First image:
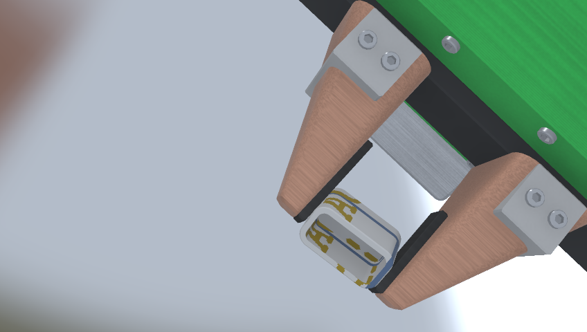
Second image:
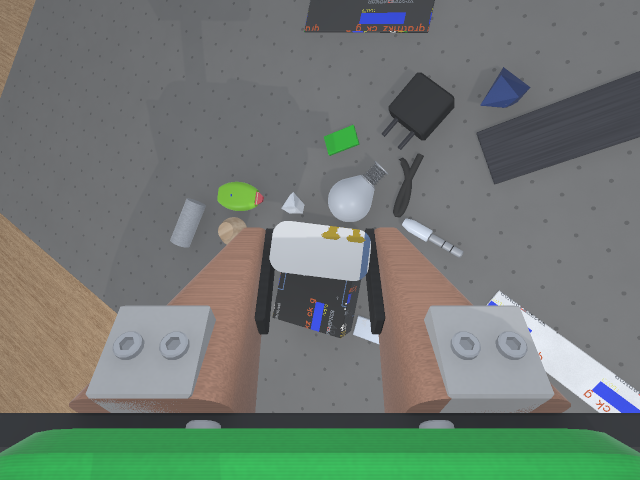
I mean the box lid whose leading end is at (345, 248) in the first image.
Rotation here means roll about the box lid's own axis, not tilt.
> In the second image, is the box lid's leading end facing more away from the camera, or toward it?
Away

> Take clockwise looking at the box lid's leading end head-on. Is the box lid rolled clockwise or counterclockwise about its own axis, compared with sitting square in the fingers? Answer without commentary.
Counterclockwise

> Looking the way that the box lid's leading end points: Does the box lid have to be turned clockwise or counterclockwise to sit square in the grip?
Counterclockwise

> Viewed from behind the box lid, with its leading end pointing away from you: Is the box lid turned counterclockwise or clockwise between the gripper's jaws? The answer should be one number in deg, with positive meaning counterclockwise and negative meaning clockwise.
-7
